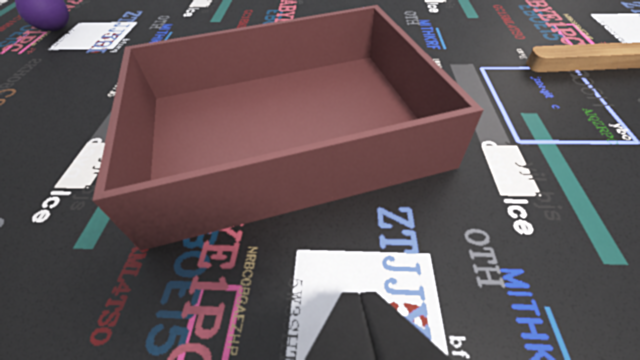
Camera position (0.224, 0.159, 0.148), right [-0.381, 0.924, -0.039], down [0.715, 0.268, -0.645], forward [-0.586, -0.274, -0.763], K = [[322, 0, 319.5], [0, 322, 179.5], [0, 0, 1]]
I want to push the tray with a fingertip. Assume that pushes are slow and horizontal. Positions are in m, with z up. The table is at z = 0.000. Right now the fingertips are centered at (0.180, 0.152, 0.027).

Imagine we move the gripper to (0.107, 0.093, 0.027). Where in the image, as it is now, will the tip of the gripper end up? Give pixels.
(298, 138)

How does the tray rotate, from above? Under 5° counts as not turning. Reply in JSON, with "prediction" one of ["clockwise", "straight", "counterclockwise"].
{"prediction": "straight"}

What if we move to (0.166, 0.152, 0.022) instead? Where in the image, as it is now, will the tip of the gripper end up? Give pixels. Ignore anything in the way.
(369, 272)

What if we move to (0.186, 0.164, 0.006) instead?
(381, 344)

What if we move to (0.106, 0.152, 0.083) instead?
(429, 60)

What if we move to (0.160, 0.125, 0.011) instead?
(315, 251)

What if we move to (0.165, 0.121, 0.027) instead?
(300, 241)
